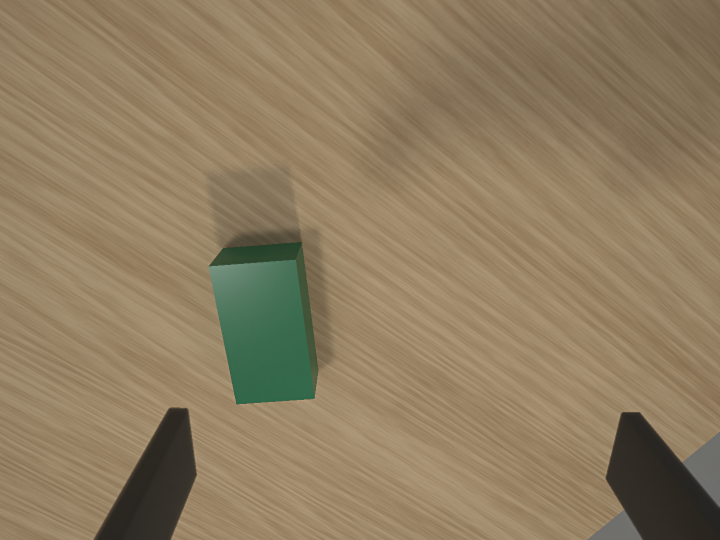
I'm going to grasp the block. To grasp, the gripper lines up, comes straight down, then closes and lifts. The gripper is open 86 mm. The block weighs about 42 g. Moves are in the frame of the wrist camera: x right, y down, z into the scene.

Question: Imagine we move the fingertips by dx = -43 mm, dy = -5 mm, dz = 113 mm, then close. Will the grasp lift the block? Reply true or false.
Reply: true
